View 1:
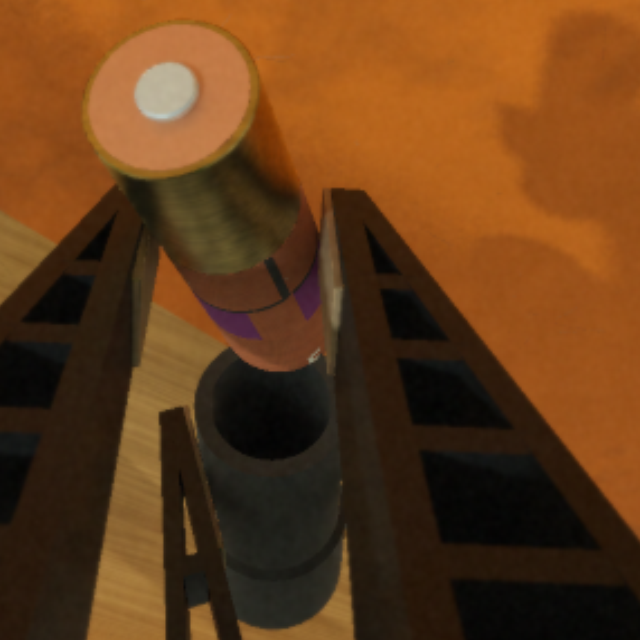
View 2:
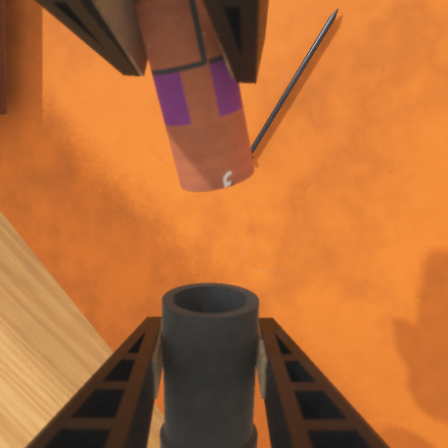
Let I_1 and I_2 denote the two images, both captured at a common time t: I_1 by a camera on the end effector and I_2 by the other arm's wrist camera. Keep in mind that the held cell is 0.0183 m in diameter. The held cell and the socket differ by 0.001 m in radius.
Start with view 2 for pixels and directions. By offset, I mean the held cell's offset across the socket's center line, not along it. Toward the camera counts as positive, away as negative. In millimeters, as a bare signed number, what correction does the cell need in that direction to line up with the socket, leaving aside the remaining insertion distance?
-2.2

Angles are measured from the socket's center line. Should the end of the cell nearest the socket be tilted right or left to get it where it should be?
left

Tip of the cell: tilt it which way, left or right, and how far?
13° to the left

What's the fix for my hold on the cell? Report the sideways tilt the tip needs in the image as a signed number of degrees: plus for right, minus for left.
-13°

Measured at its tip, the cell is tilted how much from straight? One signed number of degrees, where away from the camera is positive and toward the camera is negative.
+10°

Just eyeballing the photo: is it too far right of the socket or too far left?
It's too far right.
